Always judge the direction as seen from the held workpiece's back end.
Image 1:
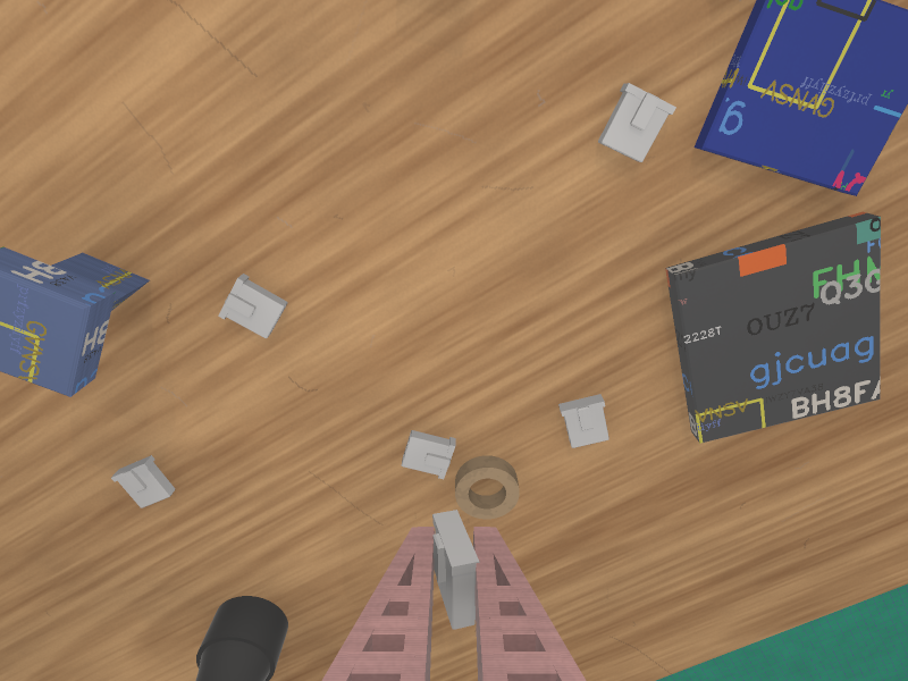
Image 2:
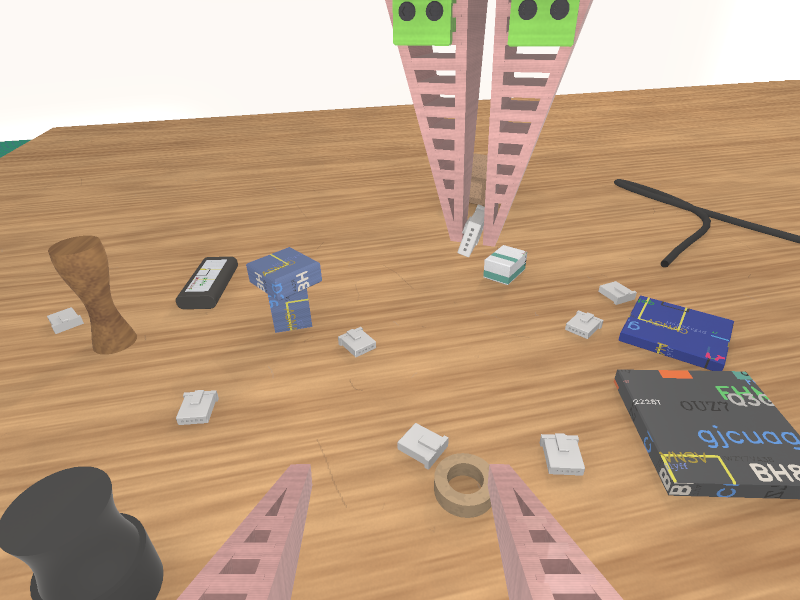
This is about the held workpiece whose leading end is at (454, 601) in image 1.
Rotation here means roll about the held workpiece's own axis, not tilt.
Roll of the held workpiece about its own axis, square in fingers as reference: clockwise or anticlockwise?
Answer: Anticlockwise
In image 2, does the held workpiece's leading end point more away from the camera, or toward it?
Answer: Toward
